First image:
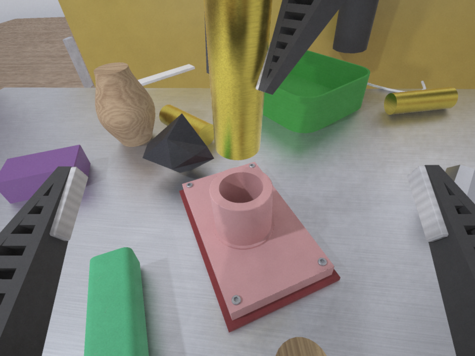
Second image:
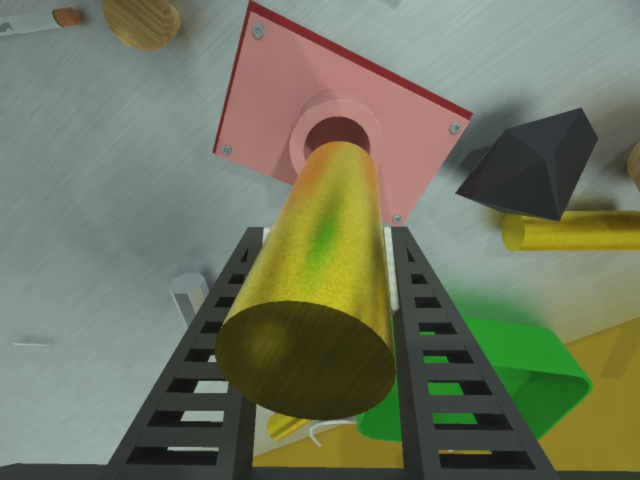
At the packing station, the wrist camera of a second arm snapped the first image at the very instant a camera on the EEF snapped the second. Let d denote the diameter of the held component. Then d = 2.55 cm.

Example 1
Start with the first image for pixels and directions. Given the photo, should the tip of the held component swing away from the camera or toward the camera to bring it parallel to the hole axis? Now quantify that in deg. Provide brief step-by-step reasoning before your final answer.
If it were straight, the held component would be seen about 55° from end-on
It's seen about 50° from end-on
Its rear end leans 55 - 50 = 5° toward the camera, so its tip points away from the camera
Final answer: toward, 5°
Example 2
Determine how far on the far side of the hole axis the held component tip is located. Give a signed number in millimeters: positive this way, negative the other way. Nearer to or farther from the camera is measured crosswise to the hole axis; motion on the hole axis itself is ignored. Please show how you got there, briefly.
The first image: tip at (237, 144), hole at (240, 186)
The second image: tip at (339, 179), hole at (336, 151)
Let g be the gap along the axis, d the offset away from the first image's camera, and s the offset to the right in the first image
s ≈ -0.3 mm
In the first image it looks 23.6 mm out along the axis: 0.72 g + 0.69 d = 23.6
In the second image it looks -0.1 mm across the axis (right is positive): 0.64 d - 0.77 s = -0.1
Solving: g = 33.3 mm, d = -0.5 mm
Final answer: -0.5
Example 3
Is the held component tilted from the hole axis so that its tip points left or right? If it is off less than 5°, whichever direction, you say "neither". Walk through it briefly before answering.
Tip at (237, 144)
50 mm back along its center line: (237, 54)
If it were straight, that would be at (230, 50)
The difference has a component of 6.9 px right
At about 2.31 px/mm, that's 6.9 / 2.31 = 3.0 mm
Its rear end leans asin(3.0 / 50) = 3° that way, so its tip points left
Final answer: neither
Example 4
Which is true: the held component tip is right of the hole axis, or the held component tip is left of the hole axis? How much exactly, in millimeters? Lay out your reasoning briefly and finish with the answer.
Tip at (237, 144), hole at (240, 186)
Gap along the axis ≈ 33.2 mm
Pushed straight in, it lands at (240, 187)
Its miss has a component of 0.5 px left
Scale that way ≈ 1.55 px/mm
Offset = 0.5 / 1.55 = 0.3 mm
Final answer: left, 0.3 mm
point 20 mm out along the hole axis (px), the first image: (239, 162)
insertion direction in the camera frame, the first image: [0.05, 0.74, 0.66]
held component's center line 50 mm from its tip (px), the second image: (322, 266)
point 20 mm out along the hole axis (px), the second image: (338, 167)
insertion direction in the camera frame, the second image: [0.02, -0.54, 0.84]
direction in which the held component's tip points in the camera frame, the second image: [0.12, -0.52, 0.84]
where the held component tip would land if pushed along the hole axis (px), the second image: (336, 150)
